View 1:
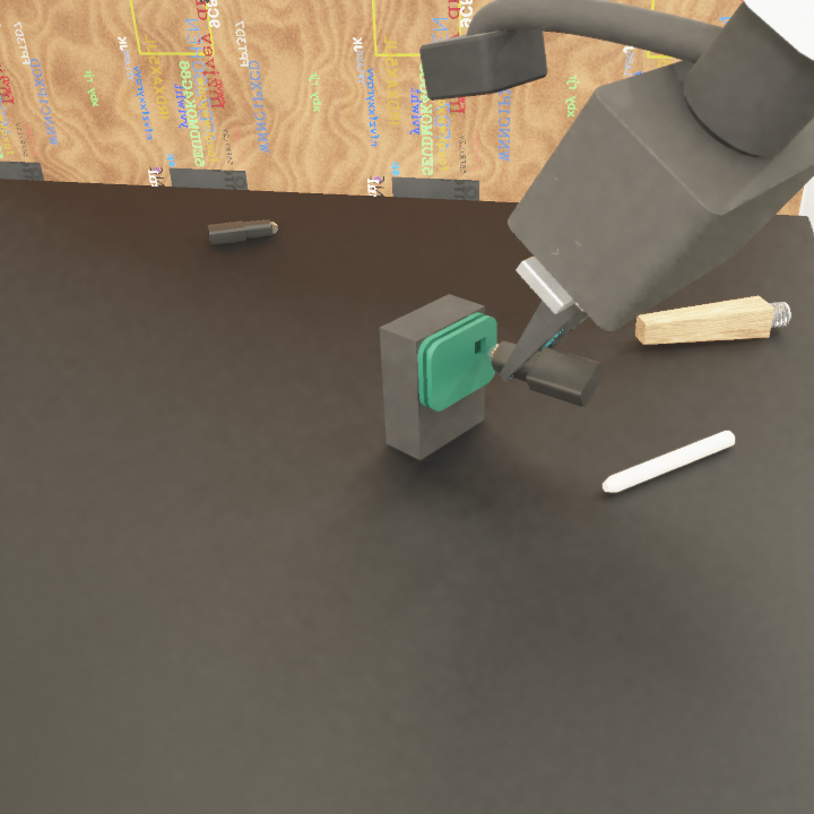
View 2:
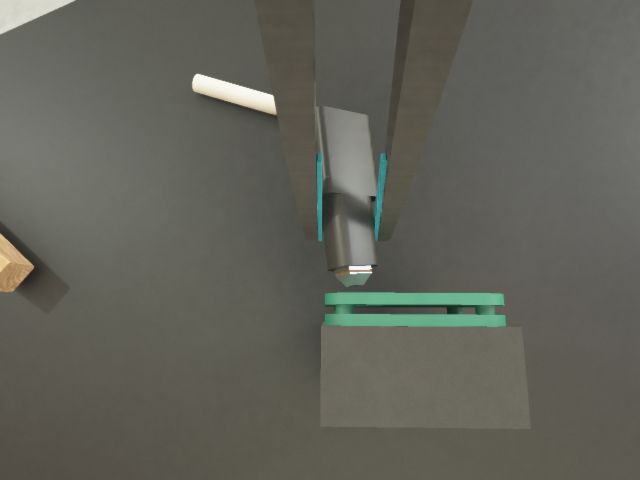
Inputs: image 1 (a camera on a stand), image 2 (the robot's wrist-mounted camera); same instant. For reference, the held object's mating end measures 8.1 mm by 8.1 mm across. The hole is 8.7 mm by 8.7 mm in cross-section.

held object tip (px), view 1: [490, 352]
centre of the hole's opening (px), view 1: [480, 347]
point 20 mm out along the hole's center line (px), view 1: [512, 359]
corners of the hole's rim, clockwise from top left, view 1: [474, 342], [485, 336], [485, 352], [474, 358]
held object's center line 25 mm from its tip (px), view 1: [533, 366]
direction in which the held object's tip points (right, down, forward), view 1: [-0.79, -0.30, 0.53]
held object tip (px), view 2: [354, 285]
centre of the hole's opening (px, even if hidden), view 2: [369, 295]
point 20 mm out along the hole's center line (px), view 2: [368, 230]
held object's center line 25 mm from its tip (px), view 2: [346, 208]
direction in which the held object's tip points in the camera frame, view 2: [0.09, 0.97, -0.21]
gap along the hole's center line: 3.1 mm
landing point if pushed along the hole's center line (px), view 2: [355, 295]
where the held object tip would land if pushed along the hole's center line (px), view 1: [485, 351]
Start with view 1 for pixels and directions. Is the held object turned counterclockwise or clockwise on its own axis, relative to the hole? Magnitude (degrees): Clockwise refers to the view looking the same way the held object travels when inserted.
30° counterclockwise
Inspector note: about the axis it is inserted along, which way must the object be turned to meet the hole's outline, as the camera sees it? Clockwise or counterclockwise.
clockwise
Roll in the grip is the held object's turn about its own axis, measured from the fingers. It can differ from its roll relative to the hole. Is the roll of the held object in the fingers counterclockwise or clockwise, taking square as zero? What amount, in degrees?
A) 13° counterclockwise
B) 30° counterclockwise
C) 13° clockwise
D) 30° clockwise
B
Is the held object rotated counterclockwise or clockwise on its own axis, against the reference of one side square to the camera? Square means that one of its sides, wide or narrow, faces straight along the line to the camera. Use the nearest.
clockwise
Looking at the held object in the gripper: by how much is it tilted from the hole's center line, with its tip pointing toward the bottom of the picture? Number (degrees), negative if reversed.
2
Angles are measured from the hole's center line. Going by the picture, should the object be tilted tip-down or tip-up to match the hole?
tip-up
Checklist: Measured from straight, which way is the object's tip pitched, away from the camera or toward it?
The tip is pitched 5° toward the camera.
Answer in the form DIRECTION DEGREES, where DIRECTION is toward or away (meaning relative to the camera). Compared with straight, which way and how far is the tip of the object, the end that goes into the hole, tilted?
toward 5
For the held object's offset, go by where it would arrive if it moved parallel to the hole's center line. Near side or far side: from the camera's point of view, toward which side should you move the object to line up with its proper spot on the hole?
Near side
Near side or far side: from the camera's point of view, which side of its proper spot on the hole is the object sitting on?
Far side
